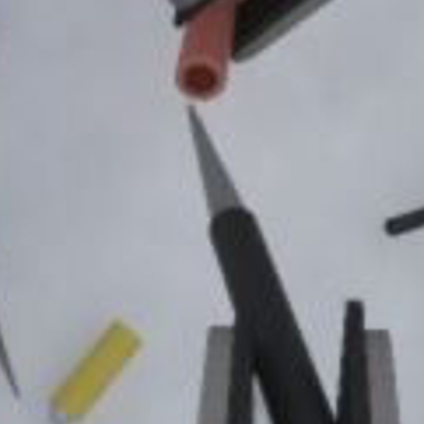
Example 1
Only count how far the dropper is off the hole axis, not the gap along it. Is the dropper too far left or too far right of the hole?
left

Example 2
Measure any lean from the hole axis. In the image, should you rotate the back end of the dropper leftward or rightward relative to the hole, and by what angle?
Leftward, 15°

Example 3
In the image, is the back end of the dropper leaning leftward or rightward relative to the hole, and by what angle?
Rightward, 15°

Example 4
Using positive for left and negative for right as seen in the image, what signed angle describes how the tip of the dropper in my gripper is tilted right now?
15°

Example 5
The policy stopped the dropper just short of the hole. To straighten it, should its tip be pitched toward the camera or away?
Its tip should be pitched toward the camera.

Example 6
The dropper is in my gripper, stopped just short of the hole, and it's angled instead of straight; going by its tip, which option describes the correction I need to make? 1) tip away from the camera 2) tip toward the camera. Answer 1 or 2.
2

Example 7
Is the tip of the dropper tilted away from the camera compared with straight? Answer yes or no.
yes
